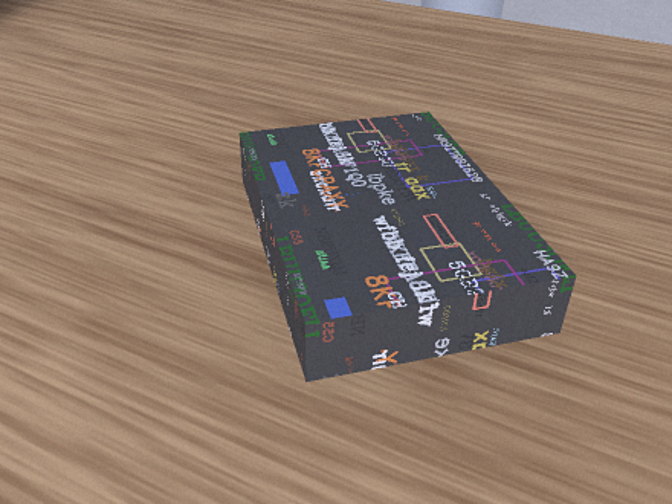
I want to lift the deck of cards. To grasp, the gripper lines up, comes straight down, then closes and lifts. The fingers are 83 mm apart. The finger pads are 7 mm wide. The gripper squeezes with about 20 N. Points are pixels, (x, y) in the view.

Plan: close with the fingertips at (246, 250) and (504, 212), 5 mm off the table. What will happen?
It's held firmly, and lifts cleanly.
